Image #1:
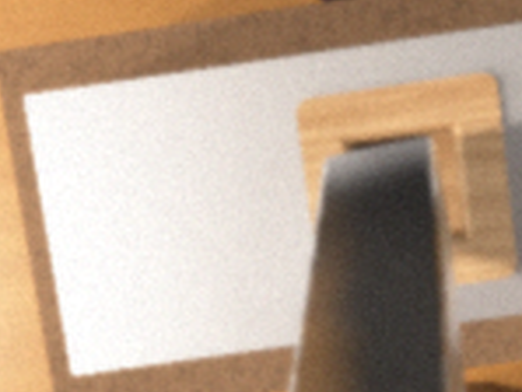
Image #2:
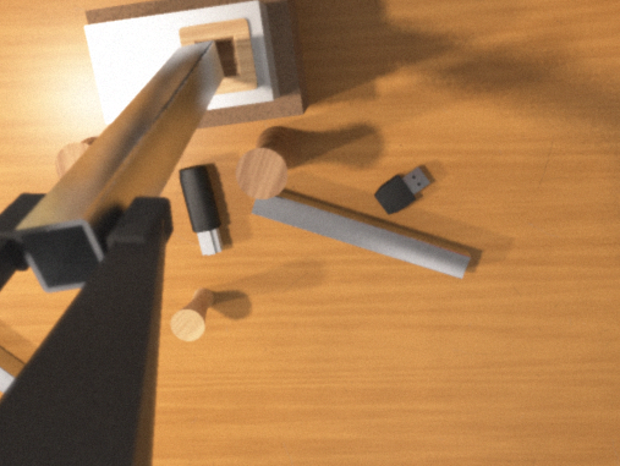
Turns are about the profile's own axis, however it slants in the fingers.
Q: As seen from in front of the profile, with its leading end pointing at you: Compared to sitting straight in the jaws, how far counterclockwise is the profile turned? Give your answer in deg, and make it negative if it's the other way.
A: -12

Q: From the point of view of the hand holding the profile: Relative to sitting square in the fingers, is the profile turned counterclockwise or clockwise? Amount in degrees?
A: Counterclockwise, 12°

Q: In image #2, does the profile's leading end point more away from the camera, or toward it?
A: Away

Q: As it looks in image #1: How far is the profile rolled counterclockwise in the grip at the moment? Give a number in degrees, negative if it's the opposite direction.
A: +12
